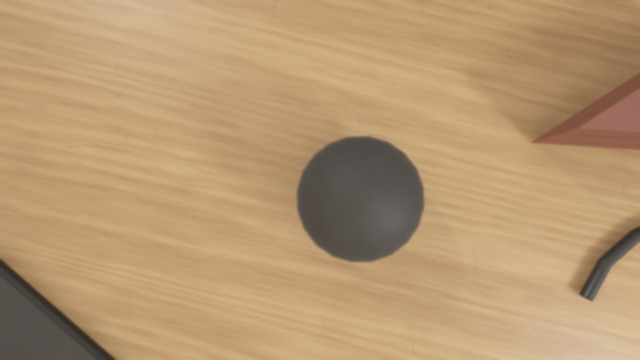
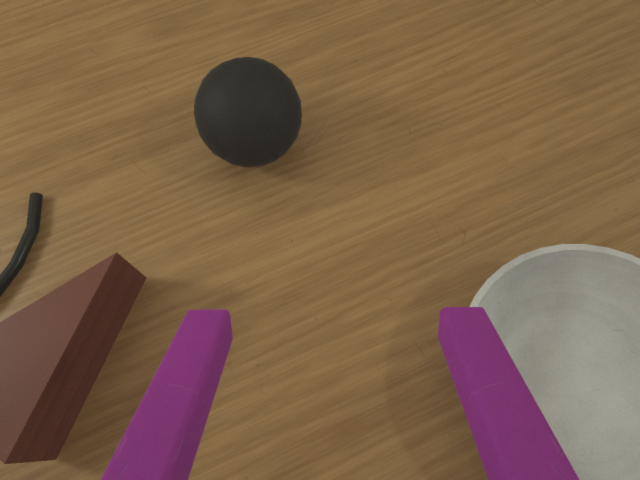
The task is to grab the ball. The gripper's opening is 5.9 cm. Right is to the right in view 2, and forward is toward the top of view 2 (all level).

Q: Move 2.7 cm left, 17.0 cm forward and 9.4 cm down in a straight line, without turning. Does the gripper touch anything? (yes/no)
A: yes
